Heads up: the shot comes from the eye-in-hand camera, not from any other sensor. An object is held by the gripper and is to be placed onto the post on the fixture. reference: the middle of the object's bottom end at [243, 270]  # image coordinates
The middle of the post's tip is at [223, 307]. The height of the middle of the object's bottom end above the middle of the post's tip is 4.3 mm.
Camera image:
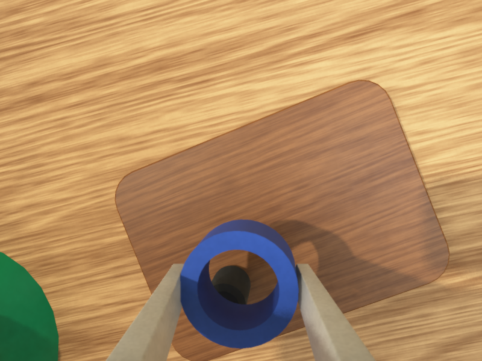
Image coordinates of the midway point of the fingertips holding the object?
[240, 277]
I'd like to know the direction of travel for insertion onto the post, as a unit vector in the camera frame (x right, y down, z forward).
[0.09, -0.05, 0.99]
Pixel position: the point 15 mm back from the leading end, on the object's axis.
[238, 287]
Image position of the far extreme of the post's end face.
[217, 322]
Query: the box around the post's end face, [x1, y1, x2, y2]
[206, 291, 239, 323]
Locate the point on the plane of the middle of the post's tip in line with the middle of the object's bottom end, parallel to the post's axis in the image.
[245, 265]
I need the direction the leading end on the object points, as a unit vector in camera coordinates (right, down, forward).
[0.09, -0.06, 0.99]
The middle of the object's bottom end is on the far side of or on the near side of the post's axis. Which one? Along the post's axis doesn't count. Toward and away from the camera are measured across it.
Near side
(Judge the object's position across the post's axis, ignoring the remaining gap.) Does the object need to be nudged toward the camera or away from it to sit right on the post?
Away from it
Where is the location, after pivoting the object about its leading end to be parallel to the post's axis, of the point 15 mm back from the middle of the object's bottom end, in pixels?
[238, 287]
